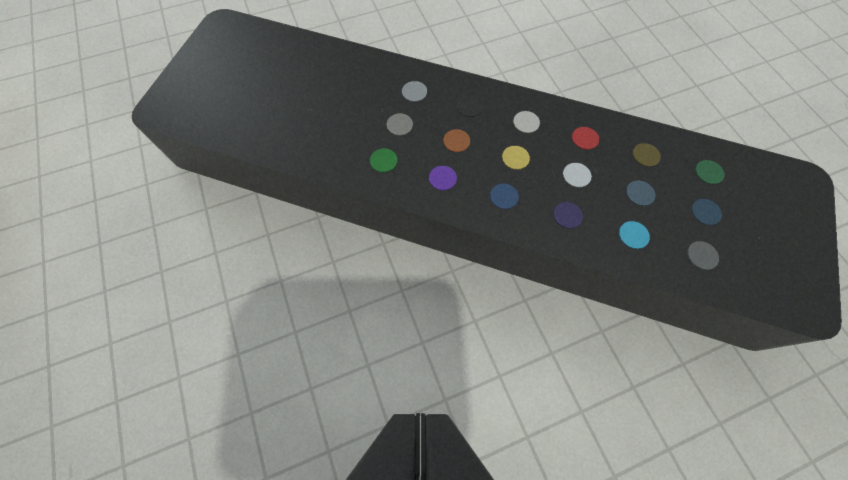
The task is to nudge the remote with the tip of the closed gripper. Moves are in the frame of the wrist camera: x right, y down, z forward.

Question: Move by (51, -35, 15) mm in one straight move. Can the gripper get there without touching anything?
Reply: No.

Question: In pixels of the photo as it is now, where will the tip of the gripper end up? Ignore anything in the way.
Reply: (618, 264)

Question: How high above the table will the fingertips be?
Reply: 10 mm

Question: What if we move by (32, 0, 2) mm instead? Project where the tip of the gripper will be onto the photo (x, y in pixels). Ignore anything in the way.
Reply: (564, 422)

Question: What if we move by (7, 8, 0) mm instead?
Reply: (450, 460)

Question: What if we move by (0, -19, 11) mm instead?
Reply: (421, 330)
